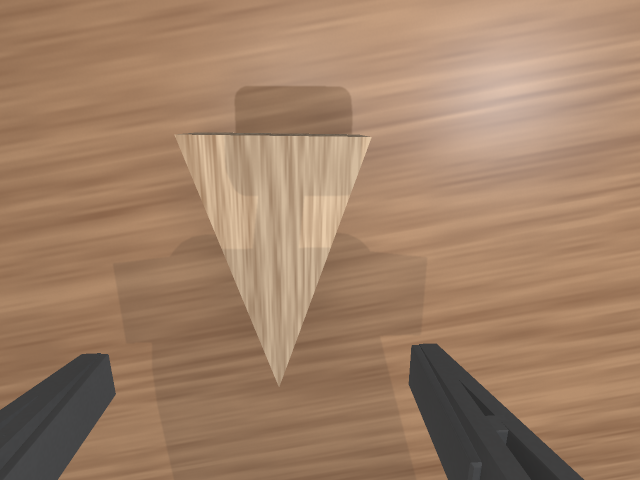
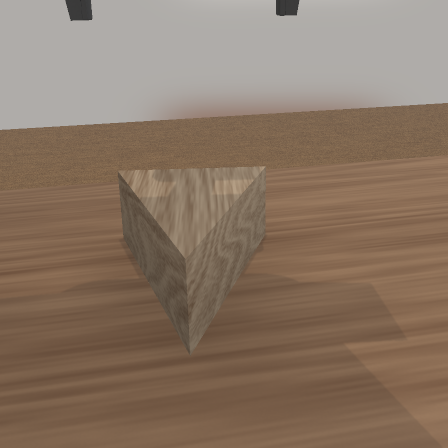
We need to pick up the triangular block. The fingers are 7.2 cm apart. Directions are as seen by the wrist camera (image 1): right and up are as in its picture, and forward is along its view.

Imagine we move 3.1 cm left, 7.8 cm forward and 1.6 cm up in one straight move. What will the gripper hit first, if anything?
The triangular block

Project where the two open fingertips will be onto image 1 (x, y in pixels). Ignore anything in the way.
[136, 277] and [299, 274]
